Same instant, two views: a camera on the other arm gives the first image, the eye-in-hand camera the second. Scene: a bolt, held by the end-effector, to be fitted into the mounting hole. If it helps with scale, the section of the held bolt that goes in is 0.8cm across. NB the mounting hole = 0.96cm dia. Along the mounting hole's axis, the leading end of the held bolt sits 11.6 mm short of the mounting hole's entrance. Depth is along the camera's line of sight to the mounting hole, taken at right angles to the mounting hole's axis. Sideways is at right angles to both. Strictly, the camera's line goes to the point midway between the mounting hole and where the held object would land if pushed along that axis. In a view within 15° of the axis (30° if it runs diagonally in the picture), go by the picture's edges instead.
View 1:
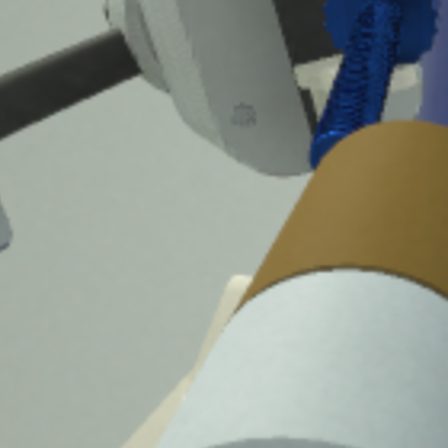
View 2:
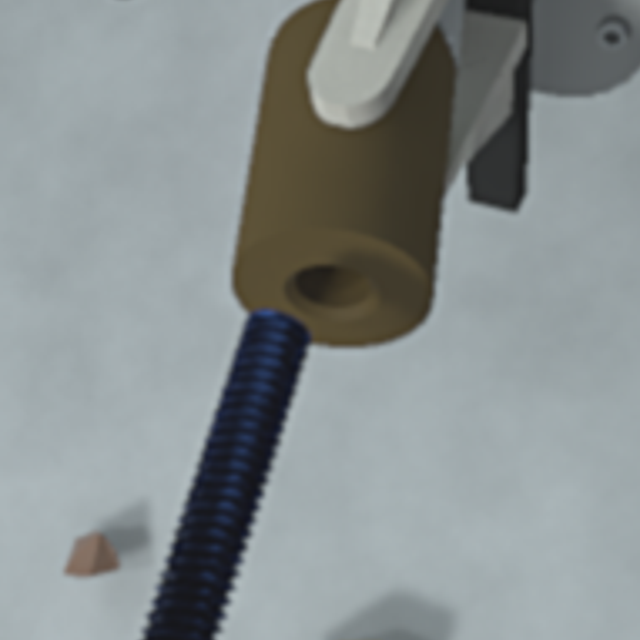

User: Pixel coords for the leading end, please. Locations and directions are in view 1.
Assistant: (338, 161)
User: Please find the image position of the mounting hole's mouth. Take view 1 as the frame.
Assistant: (413, 221)
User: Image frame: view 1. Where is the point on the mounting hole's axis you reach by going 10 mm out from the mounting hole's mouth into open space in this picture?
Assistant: (423, 186)
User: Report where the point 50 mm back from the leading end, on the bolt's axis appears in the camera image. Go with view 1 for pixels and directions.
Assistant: (383, 11)
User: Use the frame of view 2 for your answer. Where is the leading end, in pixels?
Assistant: (279, 328)
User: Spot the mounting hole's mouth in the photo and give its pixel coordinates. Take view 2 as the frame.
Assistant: (331, 294)
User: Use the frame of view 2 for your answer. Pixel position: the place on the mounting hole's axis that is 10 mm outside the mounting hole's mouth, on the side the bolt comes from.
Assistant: (322, 366)
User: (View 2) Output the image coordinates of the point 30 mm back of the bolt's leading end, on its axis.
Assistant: (198, 578)
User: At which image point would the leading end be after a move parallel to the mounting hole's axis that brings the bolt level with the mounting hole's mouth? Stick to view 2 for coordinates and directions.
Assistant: (292, 238)
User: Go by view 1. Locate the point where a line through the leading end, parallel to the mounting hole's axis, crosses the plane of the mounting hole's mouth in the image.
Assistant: (318, 199)
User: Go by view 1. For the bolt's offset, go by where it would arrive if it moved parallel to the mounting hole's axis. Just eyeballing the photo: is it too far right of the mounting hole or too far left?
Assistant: It's too far left.
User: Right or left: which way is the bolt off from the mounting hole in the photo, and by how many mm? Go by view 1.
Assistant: Left, 11 mm
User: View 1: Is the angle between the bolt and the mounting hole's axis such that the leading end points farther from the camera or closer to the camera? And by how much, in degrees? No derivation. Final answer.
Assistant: Farther, 7°
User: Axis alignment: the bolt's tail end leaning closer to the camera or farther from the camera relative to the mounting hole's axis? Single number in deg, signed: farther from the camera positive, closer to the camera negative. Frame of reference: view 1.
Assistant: -7
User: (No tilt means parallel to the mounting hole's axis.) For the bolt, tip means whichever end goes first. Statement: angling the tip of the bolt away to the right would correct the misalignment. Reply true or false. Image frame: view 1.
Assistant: false
